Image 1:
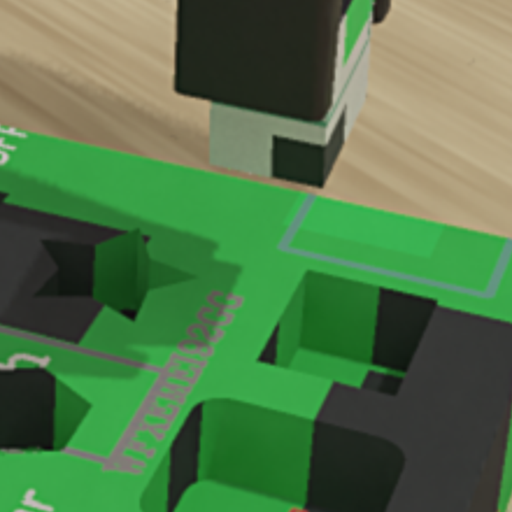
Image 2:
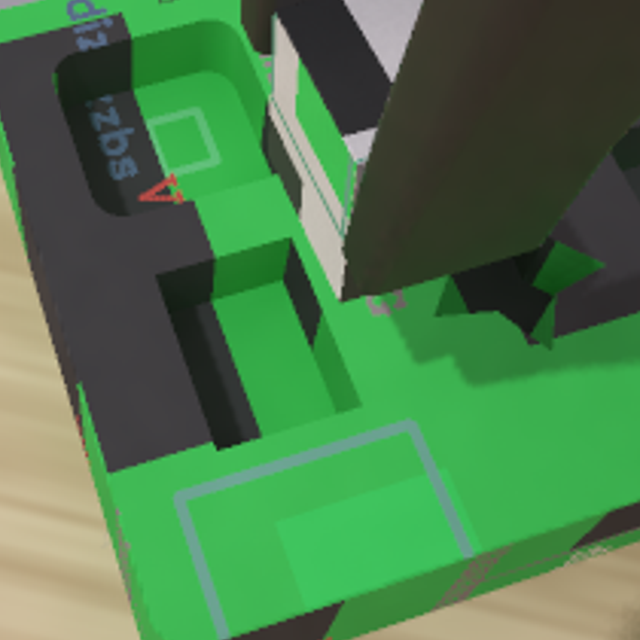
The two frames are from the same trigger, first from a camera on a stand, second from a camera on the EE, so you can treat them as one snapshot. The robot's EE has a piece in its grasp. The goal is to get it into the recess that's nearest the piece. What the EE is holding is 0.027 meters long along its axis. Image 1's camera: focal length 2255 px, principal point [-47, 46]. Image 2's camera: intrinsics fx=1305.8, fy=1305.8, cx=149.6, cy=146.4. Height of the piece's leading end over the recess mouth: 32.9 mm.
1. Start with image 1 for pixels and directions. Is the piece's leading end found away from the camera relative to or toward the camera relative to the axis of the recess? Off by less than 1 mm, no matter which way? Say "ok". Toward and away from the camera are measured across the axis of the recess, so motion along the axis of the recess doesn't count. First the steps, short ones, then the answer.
Image 1: bottom at [288, 131], recess at [349, 329]
Image 2: bottom at [367, 208], recess at [255, 338]
Let g be the gap along the axis, d the offset away from image 1's camera, and s the offset to the right in image 1
s ≈ -12.1 mm
In image 1 it looks 28.8 mm out along the axis: 0.83 g + 0.56 d + 0.01 s = 28.8
In image 2 it looks 18.6 mm out along the axis: 0.4 g - 0.68 d - 0.61 s = 18.6
Solving: g = 32.9 mm, d = 2.9 mm
Final answer: Away

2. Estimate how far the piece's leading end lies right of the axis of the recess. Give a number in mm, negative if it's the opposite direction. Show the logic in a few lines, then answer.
Bottom at [288, 131], recess at [349, 329]
Gap along the axis ≈ 32.9 mm
Pushed straight in, it lands at [273, 310]
Its miss has a component of 77.8 px left
Scale that way ≈ 6.41 px/mm
Offset = 77.8 / 6.41 = 12.1 mm
Final answer: -12.1

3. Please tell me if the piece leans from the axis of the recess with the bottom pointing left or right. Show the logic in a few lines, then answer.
Bottom at [288, 131]
10 mm back along its center line: [291, 78]
If it were straight, that would be at [293, 73]
The difference has a component of 2.0 px left
At about 6.73 px/mm, that's 2.0 / 6.73 = 0.3 mm
Its tail end leans asin(0.3 / 10) = 2° that way, so its bottom points right
Final answer: Right

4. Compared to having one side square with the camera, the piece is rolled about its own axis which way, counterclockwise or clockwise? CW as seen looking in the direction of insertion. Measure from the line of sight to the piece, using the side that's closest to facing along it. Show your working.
Across its bottom, its midline runs from [233, 119] to [345, 143]
Square to the camera, that would run from [230, 128] to [347, 134]
So it's rolled about 15° clockwise
Final answer: Clockwise

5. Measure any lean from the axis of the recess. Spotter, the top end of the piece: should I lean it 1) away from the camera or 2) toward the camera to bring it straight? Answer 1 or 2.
1

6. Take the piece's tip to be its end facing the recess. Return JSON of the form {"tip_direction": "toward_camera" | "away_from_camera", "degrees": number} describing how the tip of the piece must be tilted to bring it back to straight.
{"tip_direction": "toward_camera", "degrees": 8}

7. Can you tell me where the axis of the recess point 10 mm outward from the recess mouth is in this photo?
[355, 276]

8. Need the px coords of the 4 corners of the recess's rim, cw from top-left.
[306, 269], [438, 299], [395, 396], [255, 361]

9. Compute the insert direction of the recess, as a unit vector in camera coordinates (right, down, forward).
[-0.01, 0.89, 0.46]

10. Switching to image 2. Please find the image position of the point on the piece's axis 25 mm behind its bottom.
[386, 73]

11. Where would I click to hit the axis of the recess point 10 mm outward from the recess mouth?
[260, 310]

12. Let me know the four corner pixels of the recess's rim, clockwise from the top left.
[154, 275], [291, 236], [362, 406], [216, 451]

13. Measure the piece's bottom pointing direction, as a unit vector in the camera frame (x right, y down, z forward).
[0.05, 0.63, 0.77]

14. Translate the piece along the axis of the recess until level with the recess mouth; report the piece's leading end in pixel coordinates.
[335, 316]
